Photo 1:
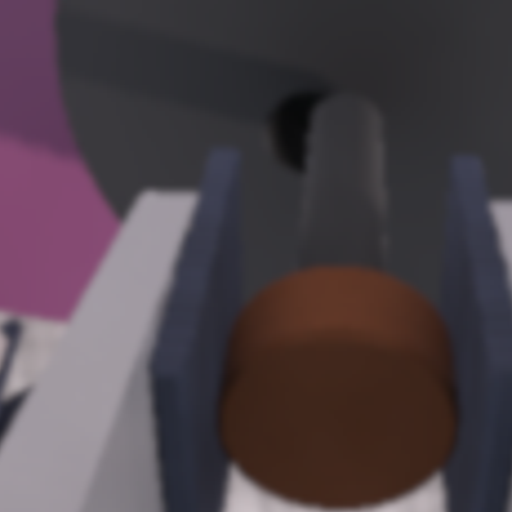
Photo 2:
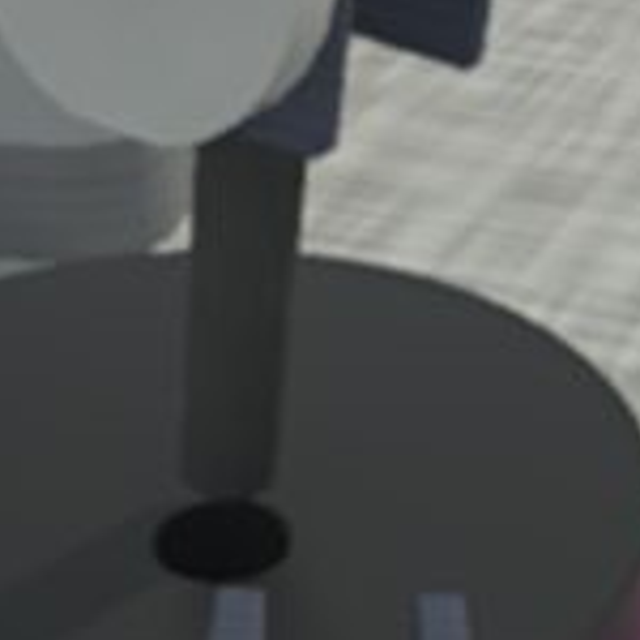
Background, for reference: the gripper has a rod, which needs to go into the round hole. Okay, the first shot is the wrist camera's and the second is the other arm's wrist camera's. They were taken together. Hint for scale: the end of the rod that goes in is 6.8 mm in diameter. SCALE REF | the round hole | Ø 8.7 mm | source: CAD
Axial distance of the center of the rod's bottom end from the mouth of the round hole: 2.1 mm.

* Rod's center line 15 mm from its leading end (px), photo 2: (242, 277)
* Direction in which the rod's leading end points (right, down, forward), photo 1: [0.01, -0.33, 0.94]
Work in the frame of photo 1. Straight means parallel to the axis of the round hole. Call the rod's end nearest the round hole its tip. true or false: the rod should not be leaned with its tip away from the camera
false
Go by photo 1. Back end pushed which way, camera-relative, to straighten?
Toward the camera.
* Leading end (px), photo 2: (227, 476)
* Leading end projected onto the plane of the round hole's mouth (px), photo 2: (228, 502)
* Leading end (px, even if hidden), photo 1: (346, 122)
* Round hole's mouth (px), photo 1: (310, 134)
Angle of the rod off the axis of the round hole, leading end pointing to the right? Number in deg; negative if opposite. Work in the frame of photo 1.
-3
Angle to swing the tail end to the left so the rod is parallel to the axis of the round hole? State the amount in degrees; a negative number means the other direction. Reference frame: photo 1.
3
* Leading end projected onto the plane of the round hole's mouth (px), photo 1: (347, 116)
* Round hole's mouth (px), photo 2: (222, 539)
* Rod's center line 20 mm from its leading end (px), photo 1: (343, 221)
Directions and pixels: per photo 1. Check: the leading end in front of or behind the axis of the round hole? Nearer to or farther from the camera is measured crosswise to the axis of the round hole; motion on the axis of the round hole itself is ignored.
In front
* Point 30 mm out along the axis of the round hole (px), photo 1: (279, 256)
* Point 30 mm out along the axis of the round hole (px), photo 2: (194, 98)
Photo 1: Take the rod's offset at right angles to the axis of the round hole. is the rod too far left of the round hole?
no
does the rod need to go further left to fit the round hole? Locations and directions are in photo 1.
yes
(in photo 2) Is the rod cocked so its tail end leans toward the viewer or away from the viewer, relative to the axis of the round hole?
Toward
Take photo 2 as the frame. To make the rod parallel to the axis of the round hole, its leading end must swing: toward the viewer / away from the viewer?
Toward
